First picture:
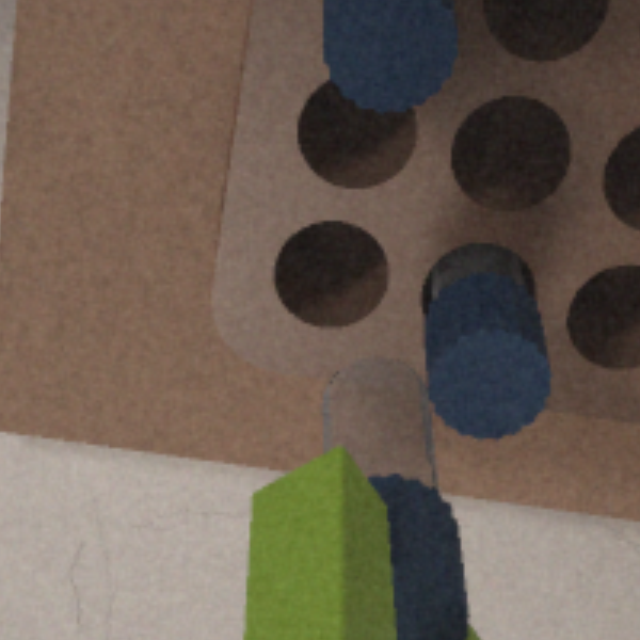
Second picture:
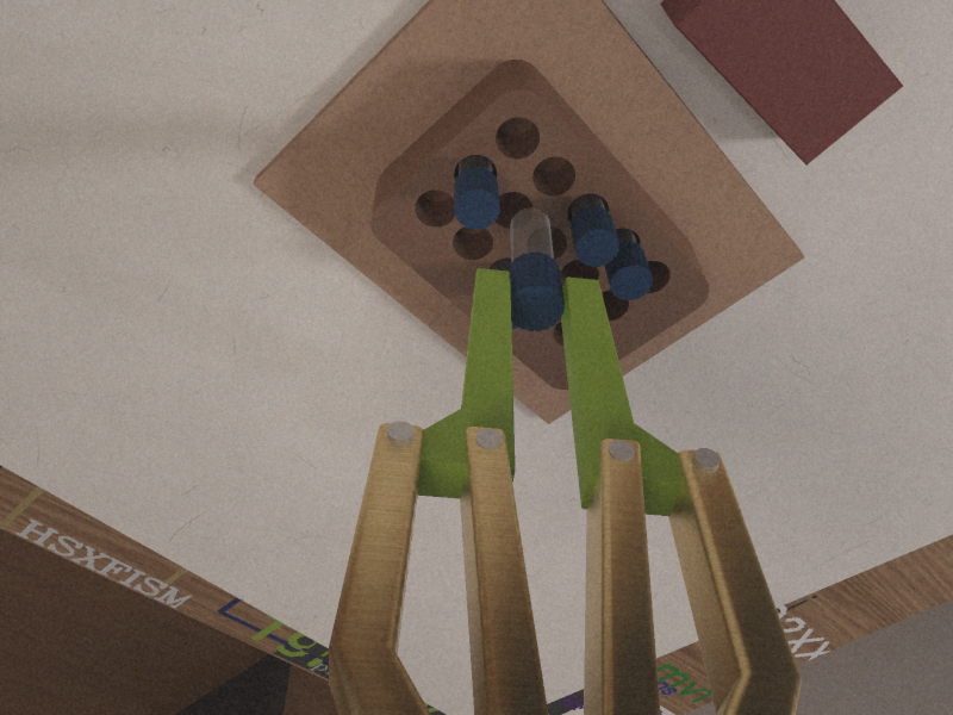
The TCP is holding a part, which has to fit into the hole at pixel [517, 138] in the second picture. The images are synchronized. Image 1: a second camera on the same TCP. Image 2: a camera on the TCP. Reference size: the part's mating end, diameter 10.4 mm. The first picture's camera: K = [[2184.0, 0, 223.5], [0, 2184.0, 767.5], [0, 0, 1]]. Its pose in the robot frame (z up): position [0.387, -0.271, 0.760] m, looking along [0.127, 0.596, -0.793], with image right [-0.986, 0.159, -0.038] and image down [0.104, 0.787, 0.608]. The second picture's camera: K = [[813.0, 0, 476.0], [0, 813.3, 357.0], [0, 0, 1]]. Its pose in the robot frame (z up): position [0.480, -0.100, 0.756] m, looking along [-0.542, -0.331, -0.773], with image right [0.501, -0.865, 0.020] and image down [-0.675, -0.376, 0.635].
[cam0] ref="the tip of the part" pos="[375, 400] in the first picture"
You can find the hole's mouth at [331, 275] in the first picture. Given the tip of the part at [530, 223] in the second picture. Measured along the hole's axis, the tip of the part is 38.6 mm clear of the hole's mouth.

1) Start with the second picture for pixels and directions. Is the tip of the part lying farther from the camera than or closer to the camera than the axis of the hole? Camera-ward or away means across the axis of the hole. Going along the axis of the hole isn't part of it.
Farther
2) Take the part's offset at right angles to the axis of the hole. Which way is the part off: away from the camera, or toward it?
away
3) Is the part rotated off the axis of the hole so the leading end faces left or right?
Right
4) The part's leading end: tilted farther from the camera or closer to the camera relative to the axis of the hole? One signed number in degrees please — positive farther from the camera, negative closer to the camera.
1
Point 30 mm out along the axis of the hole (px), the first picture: [331, 401]
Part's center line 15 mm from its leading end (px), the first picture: [381, 481]
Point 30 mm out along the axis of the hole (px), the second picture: [524, 186]
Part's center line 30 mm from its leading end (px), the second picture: [534, 288]
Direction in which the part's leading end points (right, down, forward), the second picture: [0.02, -0.63, 0.77]
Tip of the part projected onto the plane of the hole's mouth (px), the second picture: [520, 158]
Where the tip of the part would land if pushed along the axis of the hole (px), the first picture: [369, 235]
